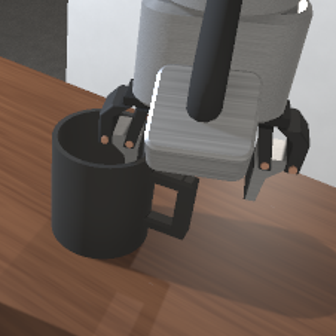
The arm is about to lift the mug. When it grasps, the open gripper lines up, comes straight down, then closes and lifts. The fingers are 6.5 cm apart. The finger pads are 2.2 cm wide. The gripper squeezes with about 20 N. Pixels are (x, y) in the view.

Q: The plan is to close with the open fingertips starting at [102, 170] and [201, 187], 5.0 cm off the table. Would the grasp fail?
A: No.
